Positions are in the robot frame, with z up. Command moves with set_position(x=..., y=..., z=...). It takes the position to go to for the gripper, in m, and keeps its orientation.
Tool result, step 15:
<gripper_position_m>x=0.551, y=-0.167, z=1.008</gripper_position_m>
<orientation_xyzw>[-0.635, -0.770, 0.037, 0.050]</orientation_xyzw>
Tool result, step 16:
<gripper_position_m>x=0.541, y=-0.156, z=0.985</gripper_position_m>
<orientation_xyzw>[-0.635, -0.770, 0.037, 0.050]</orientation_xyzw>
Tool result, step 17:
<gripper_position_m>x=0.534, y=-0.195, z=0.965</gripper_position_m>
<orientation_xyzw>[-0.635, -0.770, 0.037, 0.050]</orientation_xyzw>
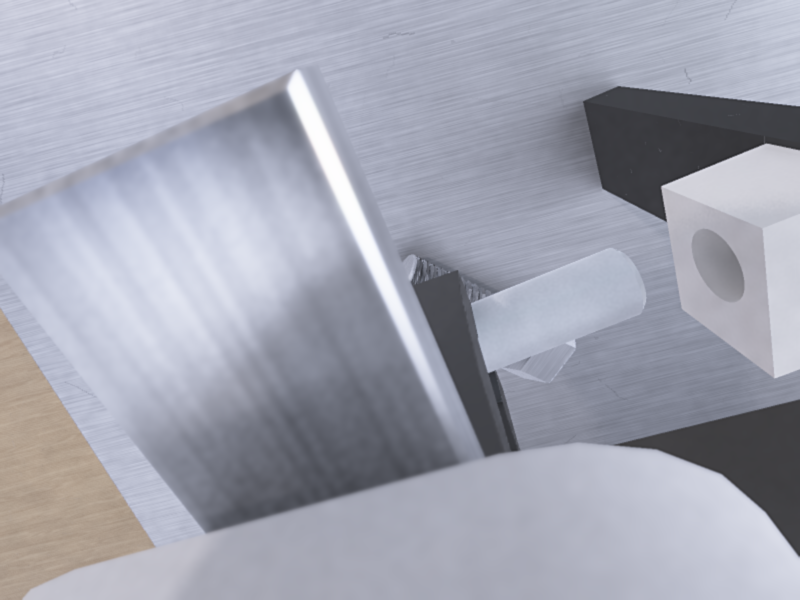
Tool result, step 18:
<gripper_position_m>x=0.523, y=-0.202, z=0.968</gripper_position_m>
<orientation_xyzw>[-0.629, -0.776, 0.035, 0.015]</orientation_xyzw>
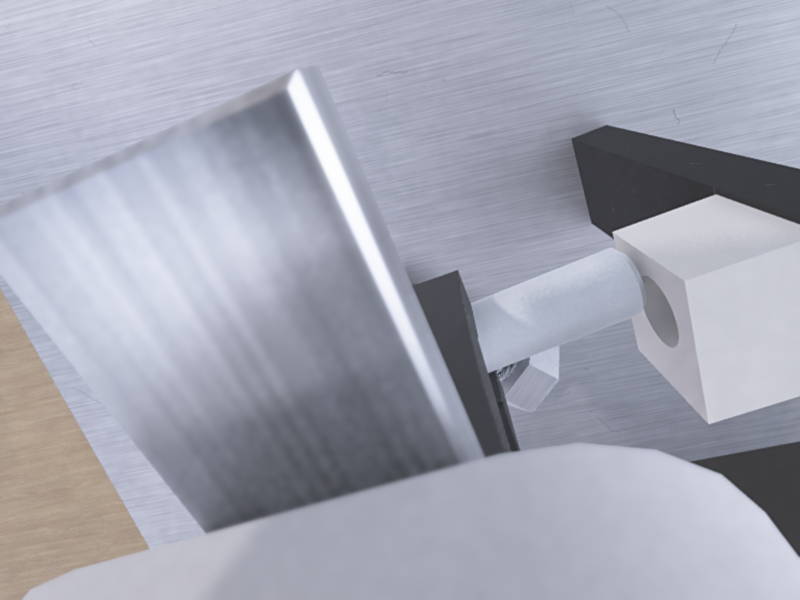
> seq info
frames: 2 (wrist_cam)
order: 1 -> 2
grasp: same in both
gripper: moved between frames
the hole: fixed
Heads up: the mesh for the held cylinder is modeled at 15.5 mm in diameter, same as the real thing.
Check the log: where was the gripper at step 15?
x=0.551, y=-0.167, z=1.008

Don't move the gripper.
set_position(x=0.523, y=-0.202, z=0.968)
